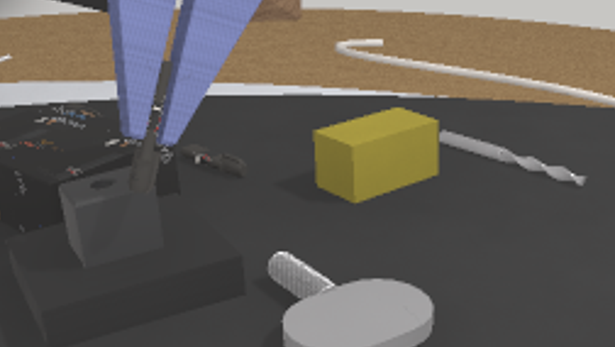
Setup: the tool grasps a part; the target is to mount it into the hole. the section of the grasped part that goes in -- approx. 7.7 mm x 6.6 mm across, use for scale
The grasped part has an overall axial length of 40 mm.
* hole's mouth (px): (101, 184)
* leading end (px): (137, 192)
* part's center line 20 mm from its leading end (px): (151, 126)
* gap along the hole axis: 1.6 mm
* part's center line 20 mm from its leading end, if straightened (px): (127, 128)
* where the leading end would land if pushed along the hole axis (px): (138, 196)
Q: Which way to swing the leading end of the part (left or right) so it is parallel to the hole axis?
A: right
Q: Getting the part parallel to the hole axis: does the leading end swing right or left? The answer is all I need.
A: right
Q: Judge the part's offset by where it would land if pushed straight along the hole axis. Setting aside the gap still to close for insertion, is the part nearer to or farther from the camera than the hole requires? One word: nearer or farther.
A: nearer
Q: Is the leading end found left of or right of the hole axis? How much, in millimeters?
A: 10.2 mm right
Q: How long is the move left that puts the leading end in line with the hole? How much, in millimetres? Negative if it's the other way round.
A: 10.2
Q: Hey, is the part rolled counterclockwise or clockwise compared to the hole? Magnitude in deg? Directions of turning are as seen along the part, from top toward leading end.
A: Can't tell exactly from this view: somewhere between 23 degrees clockwise and 21 degrees counterclockwise. I'd look again from closer, or from another side.
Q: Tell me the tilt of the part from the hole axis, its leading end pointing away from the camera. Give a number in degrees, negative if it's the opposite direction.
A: -19
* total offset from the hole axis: 18.4 mm
